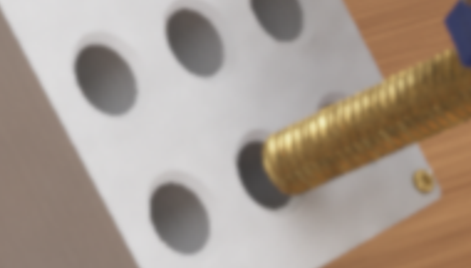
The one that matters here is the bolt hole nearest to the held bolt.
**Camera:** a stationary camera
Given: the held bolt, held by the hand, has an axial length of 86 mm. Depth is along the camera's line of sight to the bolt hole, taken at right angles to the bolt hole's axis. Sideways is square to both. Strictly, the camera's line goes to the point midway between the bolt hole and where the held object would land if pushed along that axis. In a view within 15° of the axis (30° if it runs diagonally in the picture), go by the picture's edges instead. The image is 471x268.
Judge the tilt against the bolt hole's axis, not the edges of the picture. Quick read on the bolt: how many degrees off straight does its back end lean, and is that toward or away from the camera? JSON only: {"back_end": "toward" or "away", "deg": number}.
{"back_end": "away", "deg": 6}
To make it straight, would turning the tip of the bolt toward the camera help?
No
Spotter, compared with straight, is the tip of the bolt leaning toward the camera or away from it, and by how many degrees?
Toward the camera, 6°
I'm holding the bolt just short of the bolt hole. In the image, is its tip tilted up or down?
Up
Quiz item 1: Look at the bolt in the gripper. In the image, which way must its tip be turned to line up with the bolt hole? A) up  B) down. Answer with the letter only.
B
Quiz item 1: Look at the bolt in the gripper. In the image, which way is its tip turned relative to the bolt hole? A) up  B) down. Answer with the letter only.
A
